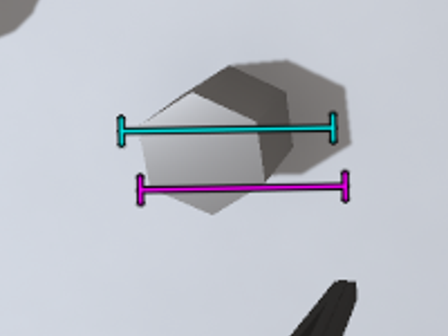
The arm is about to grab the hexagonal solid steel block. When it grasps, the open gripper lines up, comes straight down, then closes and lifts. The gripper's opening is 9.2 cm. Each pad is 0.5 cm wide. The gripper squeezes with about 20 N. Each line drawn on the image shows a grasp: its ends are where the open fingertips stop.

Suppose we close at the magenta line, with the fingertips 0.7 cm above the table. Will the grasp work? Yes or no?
No
